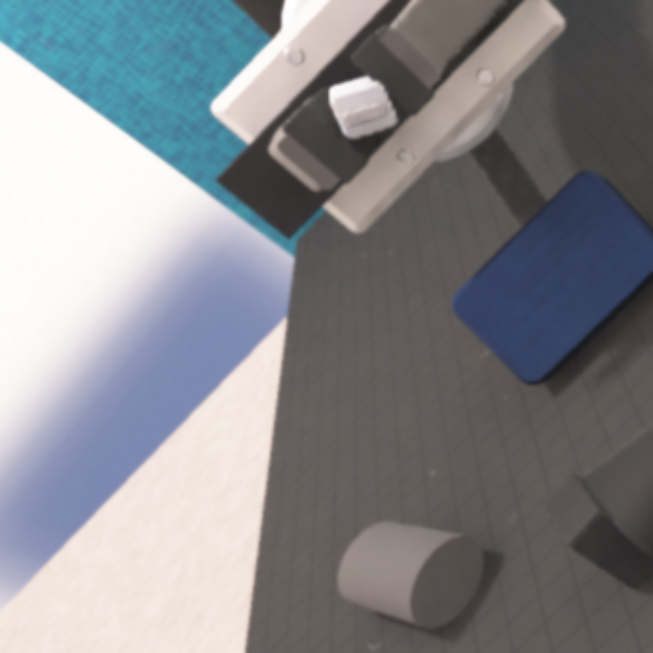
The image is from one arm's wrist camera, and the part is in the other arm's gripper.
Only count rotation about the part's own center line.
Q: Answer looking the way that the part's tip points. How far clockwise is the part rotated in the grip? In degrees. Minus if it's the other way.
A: -26
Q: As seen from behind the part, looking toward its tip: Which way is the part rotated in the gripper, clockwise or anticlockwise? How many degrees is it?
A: anticlockwise, 26°
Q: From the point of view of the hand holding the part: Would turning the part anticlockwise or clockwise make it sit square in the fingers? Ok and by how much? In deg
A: clockwise, 26°
